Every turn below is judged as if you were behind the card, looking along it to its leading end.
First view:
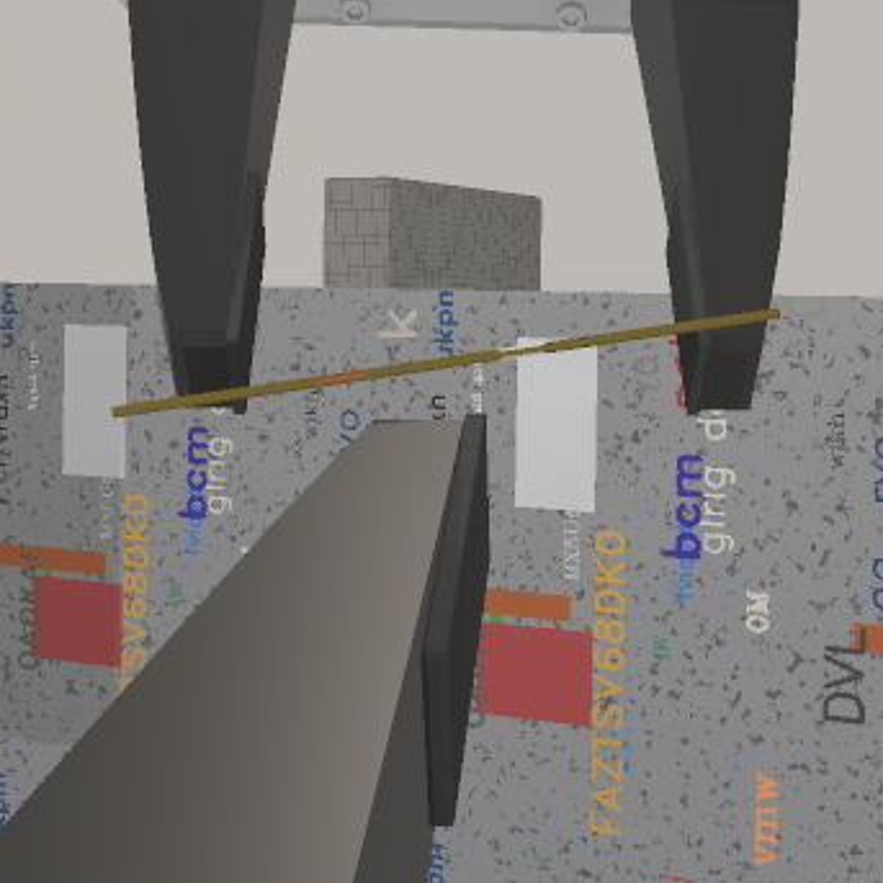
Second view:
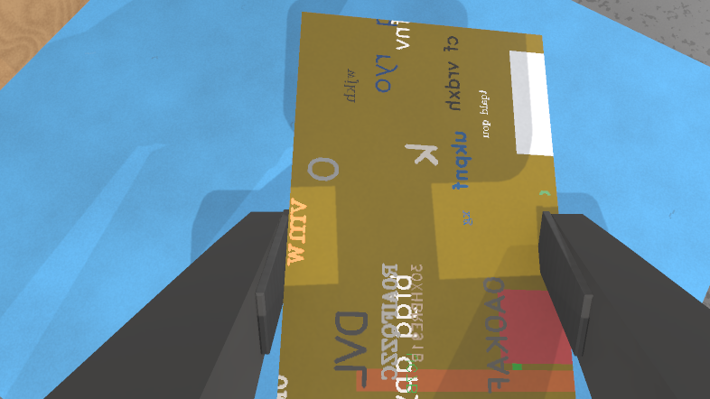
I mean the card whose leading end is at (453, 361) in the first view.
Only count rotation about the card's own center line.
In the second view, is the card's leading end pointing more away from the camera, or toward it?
Away
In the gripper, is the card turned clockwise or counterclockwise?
Clockwise
